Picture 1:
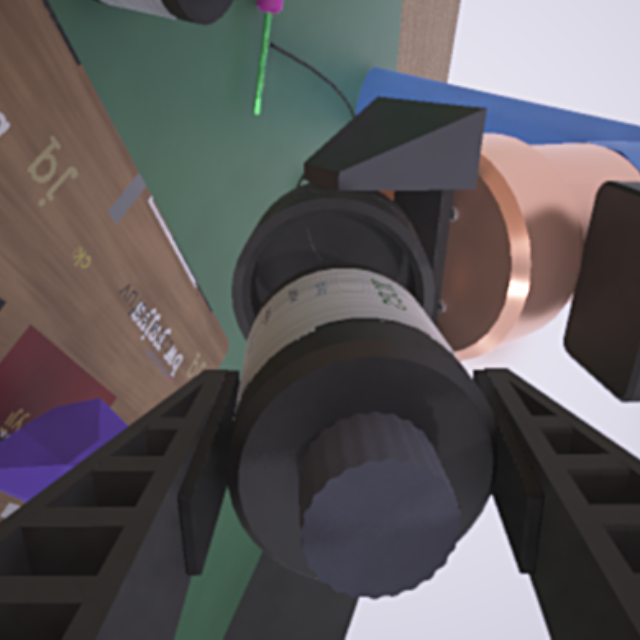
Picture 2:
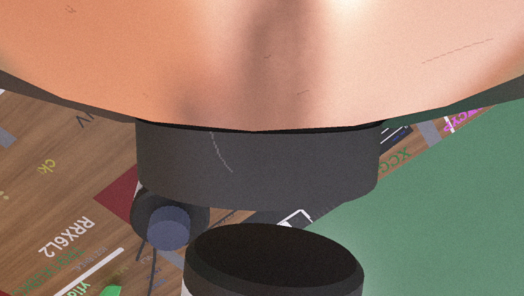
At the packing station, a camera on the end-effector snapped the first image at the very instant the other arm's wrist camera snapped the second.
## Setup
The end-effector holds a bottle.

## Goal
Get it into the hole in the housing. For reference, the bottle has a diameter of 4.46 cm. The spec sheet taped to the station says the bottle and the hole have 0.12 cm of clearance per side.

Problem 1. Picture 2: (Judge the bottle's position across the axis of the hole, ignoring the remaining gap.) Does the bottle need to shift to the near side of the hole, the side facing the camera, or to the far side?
far
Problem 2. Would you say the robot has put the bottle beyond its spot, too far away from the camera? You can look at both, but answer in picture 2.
No
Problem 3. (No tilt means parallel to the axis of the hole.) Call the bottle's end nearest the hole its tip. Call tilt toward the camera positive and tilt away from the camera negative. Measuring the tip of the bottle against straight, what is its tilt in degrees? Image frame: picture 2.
-6°
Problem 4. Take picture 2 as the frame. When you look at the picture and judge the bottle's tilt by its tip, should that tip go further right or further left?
The tip should go further left.
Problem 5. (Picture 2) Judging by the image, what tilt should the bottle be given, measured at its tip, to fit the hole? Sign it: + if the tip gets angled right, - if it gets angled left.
-5°
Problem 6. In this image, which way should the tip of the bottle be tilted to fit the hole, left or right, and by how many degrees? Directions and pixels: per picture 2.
Left, 5 degrees
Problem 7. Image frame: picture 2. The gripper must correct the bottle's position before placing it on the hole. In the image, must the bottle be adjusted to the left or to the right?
To the left
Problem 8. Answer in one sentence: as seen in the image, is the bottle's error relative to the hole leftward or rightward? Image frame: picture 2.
Its error is rightward.
